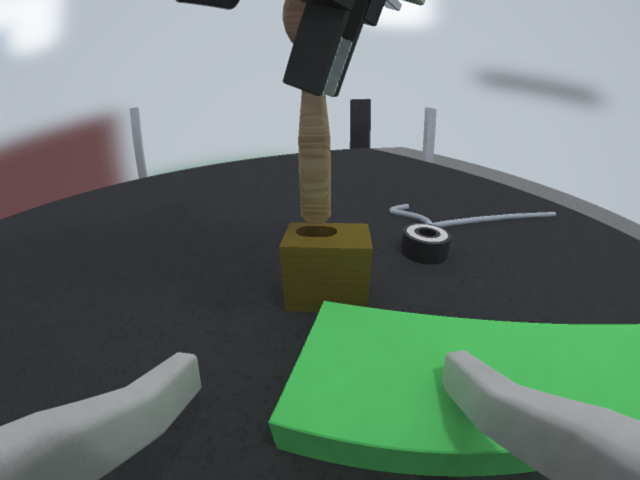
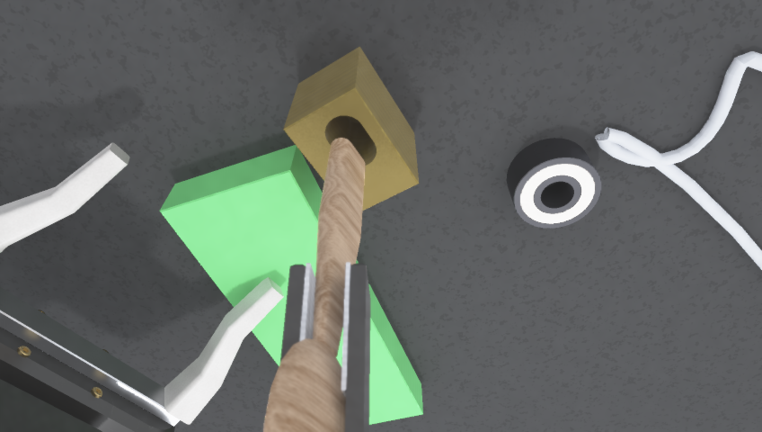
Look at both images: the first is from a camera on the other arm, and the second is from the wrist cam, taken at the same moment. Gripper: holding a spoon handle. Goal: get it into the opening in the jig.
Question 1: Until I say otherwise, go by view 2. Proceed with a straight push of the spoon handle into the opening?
Yes. It's lined up and straight, so guide it straight in.
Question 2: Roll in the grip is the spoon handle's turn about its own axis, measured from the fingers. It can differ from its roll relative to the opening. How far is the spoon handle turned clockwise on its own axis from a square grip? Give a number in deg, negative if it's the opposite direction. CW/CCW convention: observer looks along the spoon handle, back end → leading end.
-29
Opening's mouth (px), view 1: (316, 231)
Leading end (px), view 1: (316, 222)
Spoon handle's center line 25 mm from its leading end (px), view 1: (315, 175)
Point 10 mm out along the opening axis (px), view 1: (316, 213)
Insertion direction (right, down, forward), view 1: [0.01, 0.90, 0.44]
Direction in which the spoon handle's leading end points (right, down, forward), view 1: [0.02, 0.90, 0.44]
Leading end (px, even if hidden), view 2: (348, 150)
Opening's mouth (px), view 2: (351, 142)
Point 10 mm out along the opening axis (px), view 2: (349, 156)
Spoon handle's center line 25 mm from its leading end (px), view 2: (344, 190)
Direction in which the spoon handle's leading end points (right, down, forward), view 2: [0.01, -0.60, 0.80]
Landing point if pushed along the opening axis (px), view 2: (349, 142)
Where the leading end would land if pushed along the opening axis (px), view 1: (316, 231)
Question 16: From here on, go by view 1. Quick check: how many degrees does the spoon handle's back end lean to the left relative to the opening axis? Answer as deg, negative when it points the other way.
0
